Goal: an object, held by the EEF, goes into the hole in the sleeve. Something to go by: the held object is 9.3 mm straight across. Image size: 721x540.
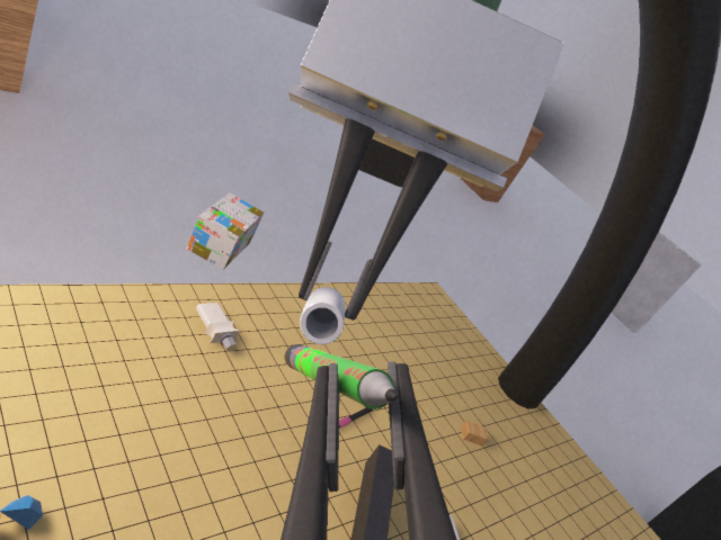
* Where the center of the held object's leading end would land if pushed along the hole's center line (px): [303, 336]
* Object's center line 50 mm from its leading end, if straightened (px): [279, 406]
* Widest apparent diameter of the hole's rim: 33 px
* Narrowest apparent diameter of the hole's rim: 32 px

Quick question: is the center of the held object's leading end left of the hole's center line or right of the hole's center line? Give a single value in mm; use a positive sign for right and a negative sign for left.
-8.0

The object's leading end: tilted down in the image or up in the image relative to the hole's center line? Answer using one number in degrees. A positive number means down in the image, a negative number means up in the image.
11

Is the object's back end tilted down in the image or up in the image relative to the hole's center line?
Up
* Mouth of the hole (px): [321, 323]
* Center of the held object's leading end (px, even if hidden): [296, 356]

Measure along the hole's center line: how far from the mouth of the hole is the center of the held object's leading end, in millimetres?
Hard to tell when looking along the axis: roughly 9 to 36 mm. A side view would settle it.

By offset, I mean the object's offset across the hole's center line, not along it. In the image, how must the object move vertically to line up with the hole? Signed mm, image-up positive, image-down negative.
+5.6 mm

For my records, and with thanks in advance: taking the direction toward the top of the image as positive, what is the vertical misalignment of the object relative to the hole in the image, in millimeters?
-5.6 mm
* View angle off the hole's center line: 14°
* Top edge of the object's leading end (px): [295, 346]
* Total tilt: 21°
